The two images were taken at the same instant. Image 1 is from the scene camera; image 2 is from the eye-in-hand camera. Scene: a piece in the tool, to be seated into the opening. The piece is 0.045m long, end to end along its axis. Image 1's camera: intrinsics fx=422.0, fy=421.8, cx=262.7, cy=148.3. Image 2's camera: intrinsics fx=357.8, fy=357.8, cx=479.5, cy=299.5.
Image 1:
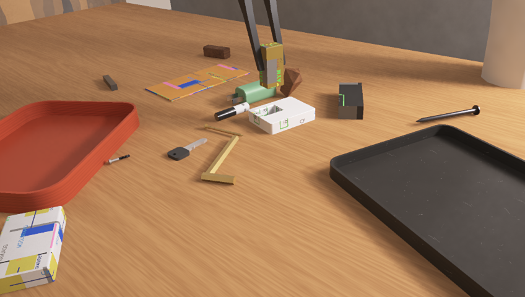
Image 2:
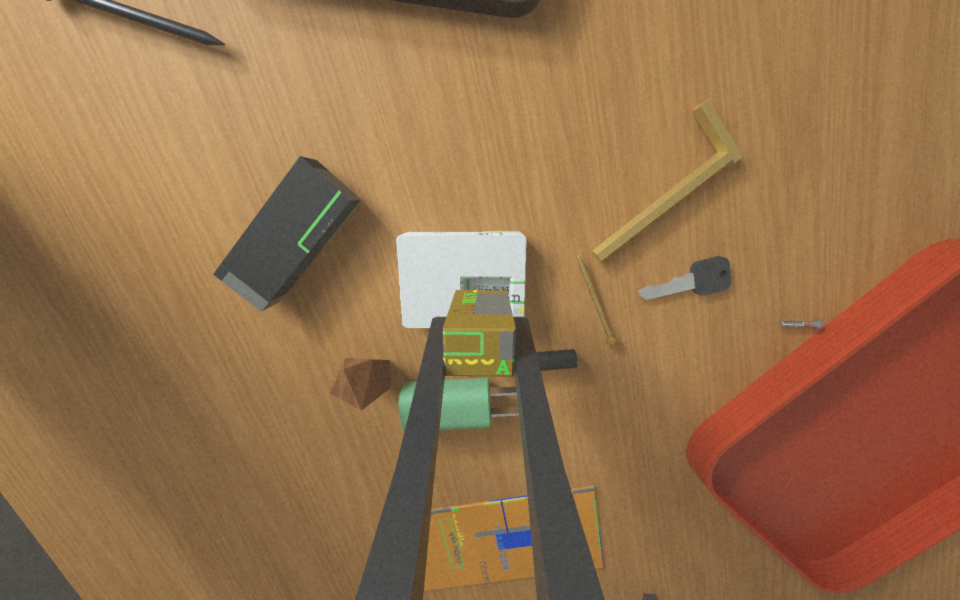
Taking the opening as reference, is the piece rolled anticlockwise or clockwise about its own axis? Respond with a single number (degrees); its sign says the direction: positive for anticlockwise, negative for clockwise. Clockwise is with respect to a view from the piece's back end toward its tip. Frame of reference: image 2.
0
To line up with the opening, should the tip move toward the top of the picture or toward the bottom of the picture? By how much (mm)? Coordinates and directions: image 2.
3 mm down
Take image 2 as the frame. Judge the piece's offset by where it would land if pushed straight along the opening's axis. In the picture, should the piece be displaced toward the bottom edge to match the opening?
Yes
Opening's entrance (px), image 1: (269, 110)
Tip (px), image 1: (271, 85)
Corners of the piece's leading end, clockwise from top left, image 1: (260, 85), (275, 81), (282, 85), (267, 89)
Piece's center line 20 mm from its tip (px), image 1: (271, 67)
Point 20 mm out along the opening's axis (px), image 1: (268, 93)
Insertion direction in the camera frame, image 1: [0.05, 0.87, 0.49]
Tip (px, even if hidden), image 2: (481, 307)
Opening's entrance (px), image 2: (486, 296)
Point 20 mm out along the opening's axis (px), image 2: (487, 308)
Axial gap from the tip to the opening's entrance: 30 mm
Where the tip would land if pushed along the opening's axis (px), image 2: (481, 289)
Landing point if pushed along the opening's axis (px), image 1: (272, 110)
